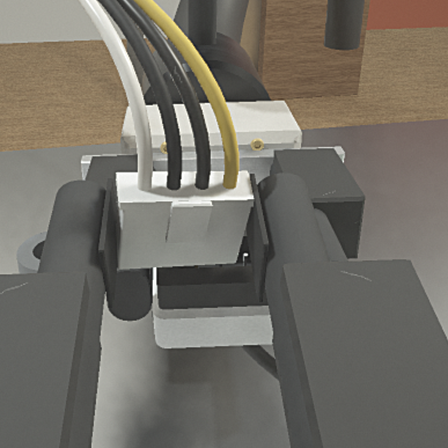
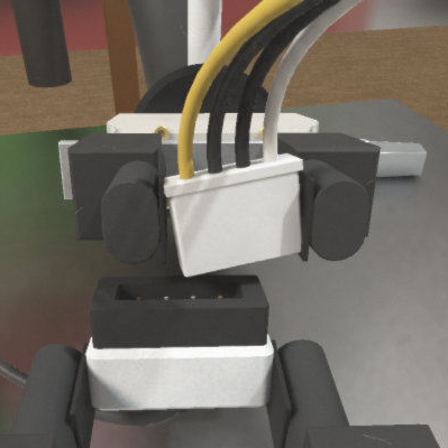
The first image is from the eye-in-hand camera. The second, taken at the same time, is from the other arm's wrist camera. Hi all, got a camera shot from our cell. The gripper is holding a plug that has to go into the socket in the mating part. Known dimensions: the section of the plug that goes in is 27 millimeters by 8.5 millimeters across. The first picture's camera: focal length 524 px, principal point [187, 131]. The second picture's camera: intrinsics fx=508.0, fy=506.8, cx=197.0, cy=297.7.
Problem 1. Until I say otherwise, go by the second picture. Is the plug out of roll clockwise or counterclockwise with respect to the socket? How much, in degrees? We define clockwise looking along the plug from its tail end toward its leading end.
Counterclockwise, 9°

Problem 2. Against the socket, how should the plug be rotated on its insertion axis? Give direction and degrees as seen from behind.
Clockwise 9°

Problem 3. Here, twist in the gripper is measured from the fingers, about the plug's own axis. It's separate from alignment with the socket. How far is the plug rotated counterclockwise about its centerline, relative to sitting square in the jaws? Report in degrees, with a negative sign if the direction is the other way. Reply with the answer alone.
9

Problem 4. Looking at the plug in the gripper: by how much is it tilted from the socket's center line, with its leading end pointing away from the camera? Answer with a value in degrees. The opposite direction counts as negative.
2

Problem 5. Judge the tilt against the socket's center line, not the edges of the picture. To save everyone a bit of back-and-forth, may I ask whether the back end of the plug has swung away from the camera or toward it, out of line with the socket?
Toward

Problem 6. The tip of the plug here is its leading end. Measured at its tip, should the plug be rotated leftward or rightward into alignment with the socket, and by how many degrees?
Leftward, 9°

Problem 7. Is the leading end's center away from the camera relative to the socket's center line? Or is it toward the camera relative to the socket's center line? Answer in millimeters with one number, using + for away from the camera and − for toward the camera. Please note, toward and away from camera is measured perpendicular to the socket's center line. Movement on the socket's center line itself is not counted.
5.5

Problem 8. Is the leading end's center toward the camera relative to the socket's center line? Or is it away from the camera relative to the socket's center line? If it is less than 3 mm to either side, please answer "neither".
Away
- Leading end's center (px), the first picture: [175, 252]
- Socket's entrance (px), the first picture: [233, 251]
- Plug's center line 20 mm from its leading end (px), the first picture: [187, 186]
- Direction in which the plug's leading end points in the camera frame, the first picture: [-0.14, 0.81, 0.57]
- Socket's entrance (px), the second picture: [179, 291]
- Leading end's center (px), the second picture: [240, 258]
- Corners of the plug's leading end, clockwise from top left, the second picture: [179, 264], [291, 240], [304, 252], [185, 278]
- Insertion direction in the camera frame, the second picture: [0.00, 0.91, 0.40]
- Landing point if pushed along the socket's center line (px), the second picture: [239, 282]
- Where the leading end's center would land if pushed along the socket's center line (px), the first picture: [176, 268]

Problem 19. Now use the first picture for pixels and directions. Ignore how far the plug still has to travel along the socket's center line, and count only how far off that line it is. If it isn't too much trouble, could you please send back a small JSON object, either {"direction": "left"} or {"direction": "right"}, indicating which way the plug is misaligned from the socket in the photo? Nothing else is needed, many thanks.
{"direction": "left"}

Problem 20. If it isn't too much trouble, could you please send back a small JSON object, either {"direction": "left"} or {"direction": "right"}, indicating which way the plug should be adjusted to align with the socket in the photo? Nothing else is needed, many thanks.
{"direction": "right"}
